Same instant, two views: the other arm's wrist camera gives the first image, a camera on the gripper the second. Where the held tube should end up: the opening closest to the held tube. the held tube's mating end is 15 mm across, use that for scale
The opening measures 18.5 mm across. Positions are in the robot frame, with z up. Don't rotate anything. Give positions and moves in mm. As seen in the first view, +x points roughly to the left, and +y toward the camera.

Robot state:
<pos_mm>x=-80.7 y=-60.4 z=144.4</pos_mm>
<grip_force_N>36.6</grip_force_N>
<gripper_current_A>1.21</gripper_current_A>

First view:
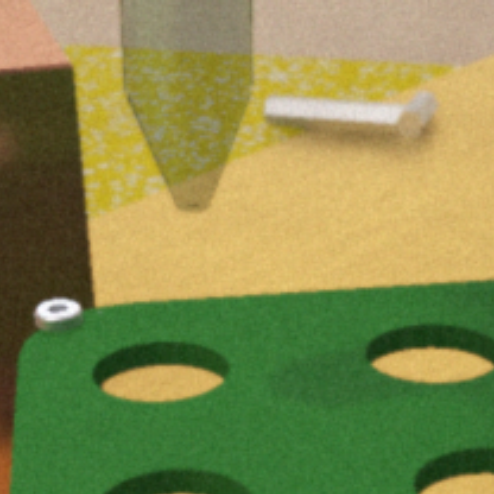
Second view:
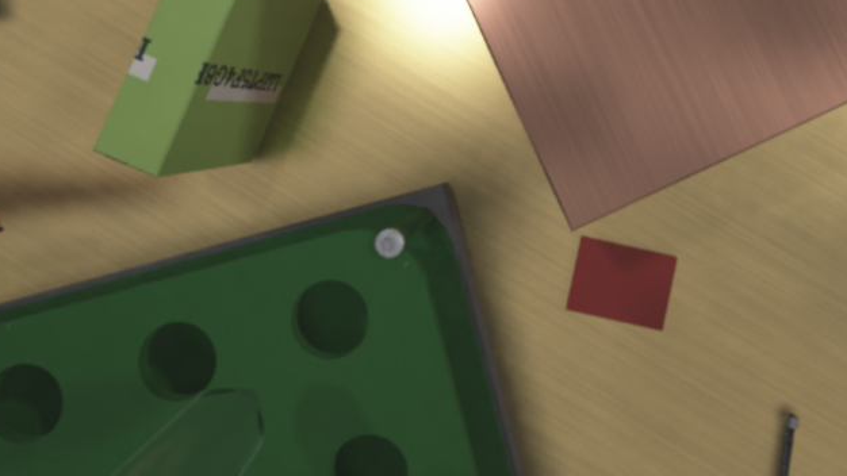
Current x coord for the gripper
-80.7 mm

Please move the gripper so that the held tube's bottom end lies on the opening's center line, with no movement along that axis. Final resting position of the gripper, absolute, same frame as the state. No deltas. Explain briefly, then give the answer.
Now at x=-80.7 y=-60.4 z=144.4
Move by x=4.5 y=-8.9 z=0.0
x: -80.7 + 4.5 = -76.2
y: -60.4 - 8.9 = -69.3
z: 144.4 + 0.0 = 144.4
So: x=-76.2 y=-69.3 z=144.4
